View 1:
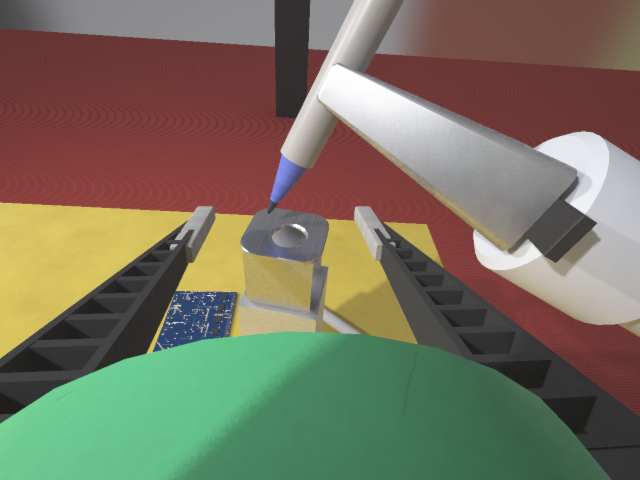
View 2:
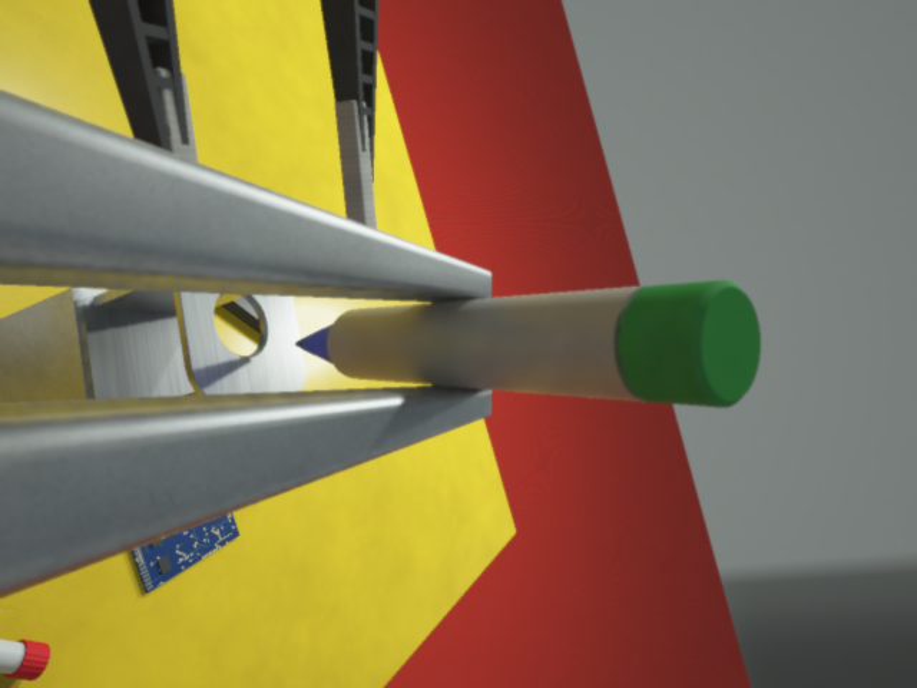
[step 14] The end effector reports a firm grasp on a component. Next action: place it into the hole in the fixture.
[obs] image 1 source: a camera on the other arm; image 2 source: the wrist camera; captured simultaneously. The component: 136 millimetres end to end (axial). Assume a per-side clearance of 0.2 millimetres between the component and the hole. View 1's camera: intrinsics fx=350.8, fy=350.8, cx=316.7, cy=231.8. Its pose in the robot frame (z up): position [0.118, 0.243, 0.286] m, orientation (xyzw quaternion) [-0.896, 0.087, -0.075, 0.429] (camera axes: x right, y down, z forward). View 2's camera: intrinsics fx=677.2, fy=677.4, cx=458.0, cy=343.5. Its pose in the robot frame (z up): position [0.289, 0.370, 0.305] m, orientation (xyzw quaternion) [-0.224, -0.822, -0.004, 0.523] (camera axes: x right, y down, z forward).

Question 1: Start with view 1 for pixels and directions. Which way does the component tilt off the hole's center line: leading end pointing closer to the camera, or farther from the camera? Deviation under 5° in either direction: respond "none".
closer
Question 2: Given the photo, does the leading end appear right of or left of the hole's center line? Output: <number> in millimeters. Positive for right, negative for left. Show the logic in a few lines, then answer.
Leading end at (268, 213), hole at (289, 235)
Gap along the axis ≈ 6.8 mm
Pushed straight in, it lands at (268, 222)
Its miss has a component of 20.2 px left
Scale that way ≈ 1.82 px/mm
Offset = 20.2 / 1.82 = 11.1 mm
So: -11.1
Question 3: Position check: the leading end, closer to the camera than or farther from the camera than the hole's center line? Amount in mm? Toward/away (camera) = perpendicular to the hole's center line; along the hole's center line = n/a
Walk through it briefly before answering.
View 1: leading end at (268, 213), hole at (289, 235)
View 2: leading end at (297, 343), hole at (242, 322)
Let g be the gap along the axis, d the offset away from view 1's camera, and s the offset to the right in view 1
s ≈ -11.1 mm
In view 1 it looks 12.0 mm out along the axis: 0.78 g + 0.63 d + 0.02 s = 12.0
In view 2 it looks 11.1 mm across the axis (down is positive): 1.0 d = 11.1
Solving: g = 6.7 mm, d = 11.1 mm
So: farther, 11.1 mm
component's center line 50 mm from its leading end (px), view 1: (310, 132)
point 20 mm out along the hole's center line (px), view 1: (289, 204)
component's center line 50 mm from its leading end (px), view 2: (391, 343)
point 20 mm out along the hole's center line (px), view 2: (295, 304)
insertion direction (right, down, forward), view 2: [-0.86, 0.23, 0.45]
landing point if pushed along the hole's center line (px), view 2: (280, 349)
